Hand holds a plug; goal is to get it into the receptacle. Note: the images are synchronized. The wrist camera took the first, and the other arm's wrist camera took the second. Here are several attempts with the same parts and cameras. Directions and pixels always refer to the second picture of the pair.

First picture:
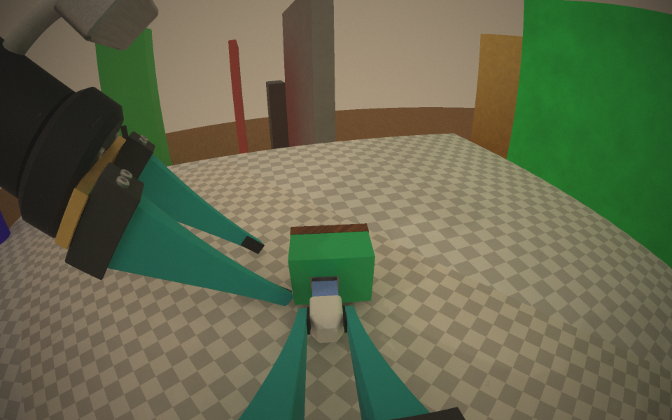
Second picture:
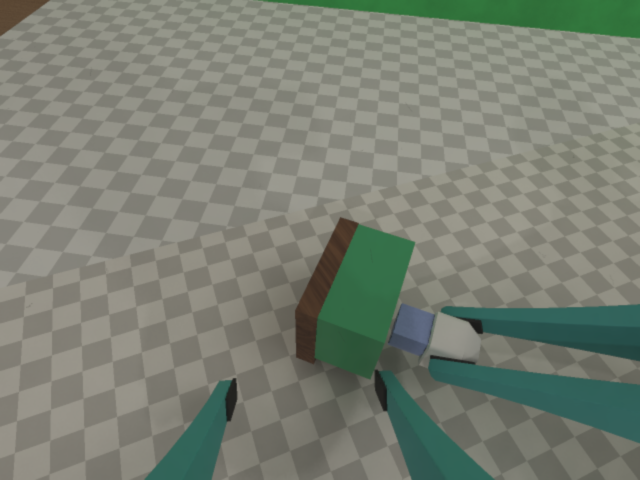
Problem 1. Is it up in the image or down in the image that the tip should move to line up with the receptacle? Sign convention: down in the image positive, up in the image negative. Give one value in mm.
0
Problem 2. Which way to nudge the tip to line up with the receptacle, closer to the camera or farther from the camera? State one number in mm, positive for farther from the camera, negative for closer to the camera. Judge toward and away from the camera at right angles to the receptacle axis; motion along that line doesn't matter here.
0

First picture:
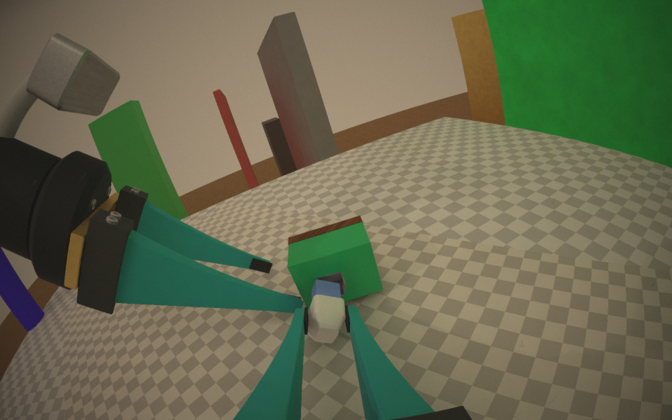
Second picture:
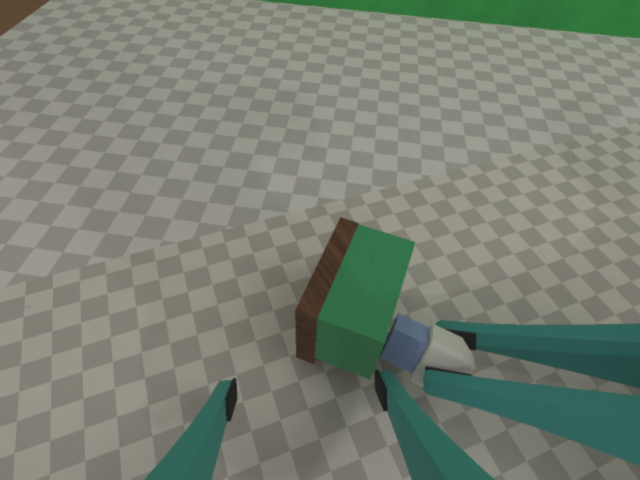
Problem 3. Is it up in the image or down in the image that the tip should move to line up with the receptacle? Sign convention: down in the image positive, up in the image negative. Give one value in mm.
-4
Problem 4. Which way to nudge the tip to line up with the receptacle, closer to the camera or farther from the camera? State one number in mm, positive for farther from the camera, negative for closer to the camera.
2

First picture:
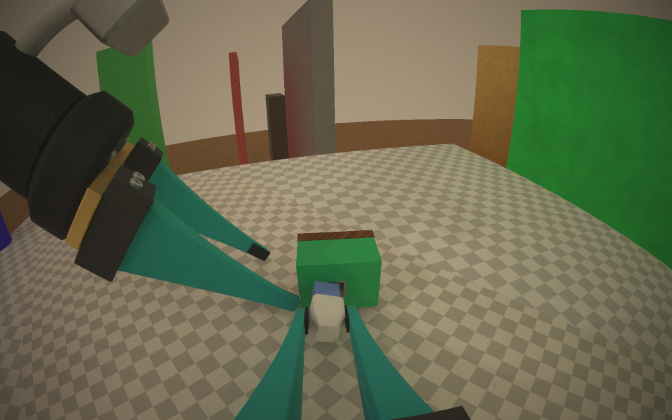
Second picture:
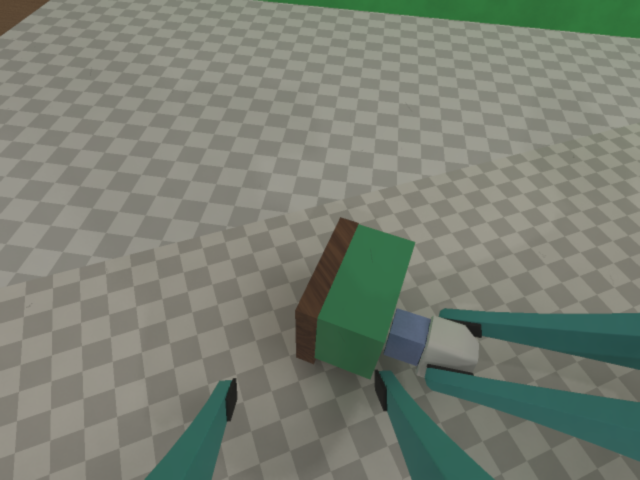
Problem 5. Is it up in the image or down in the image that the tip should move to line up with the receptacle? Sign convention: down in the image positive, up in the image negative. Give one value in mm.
-3
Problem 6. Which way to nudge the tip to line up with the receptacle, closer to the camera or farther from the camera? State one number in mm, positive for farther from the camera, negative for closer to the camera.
4

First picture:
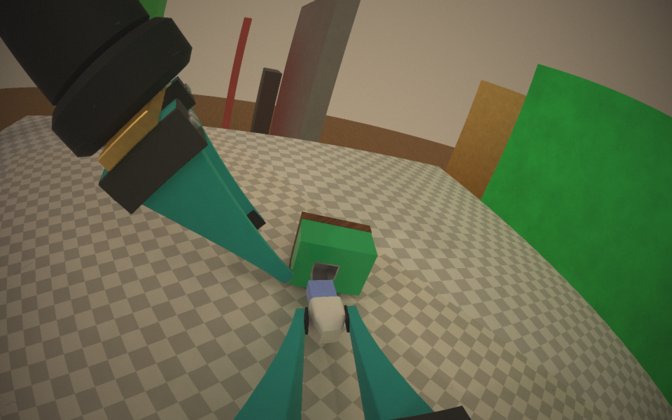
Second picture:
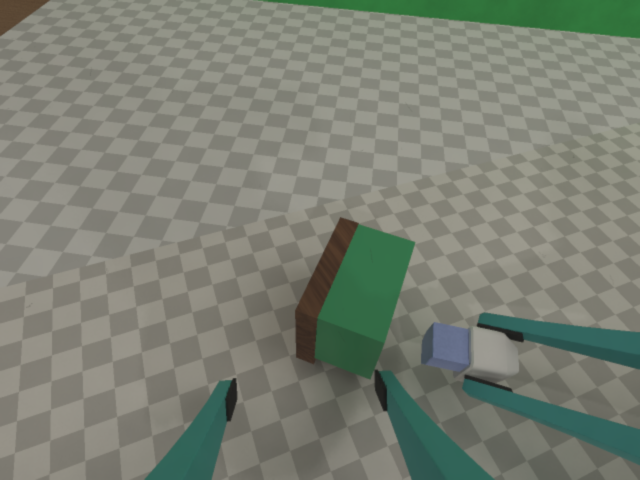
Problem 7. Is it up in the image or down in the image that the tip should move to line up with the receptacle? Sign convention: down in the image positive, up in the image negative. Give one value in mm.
-3
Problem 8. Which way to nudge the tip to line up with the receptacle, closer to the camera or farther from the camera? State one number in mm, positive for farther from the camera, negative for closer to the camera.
4

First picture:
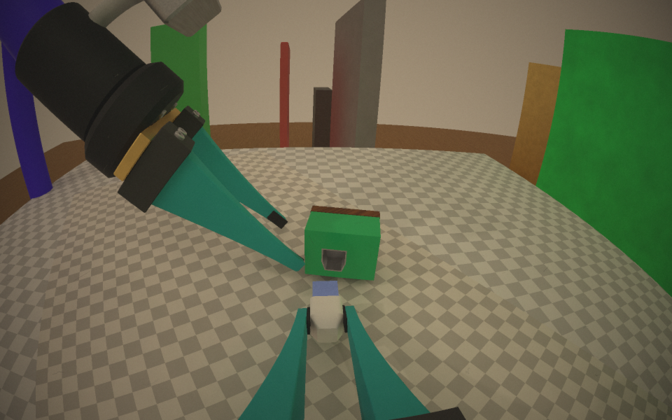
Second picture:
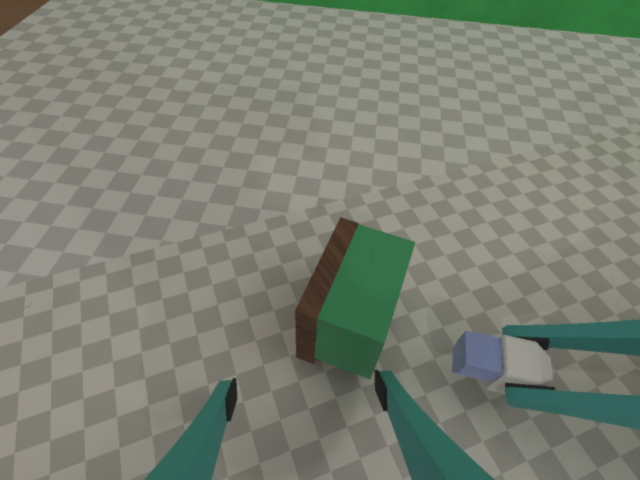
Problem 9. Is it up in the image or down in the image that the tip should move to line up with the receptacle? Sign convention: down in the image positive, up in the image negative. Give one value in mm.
-2
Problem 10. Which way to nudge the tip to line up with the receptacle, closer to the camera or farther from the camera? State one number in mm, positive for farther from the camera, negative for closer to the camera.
1

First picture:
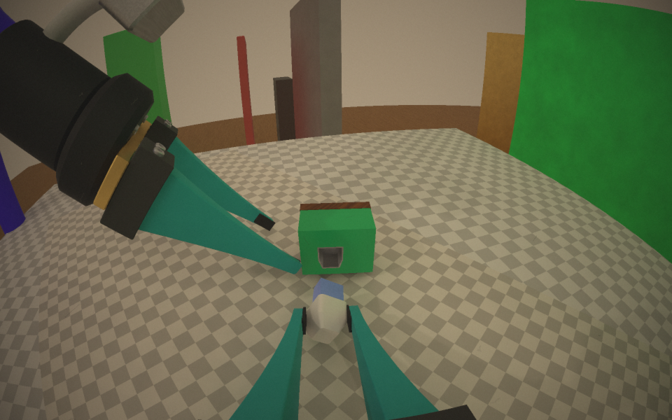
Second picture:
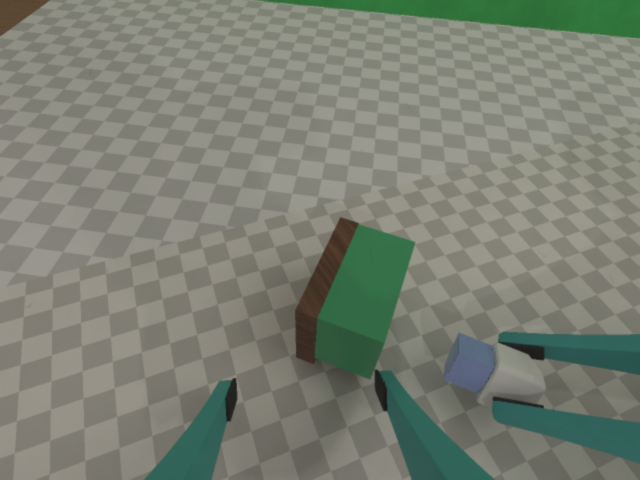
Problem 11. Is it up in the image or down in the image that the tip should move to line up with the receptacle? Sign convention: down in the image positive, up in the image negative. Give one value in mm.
-3
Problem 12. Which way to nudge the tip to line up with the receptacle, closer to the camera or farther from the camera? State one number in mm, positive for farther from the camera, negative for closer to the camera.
0
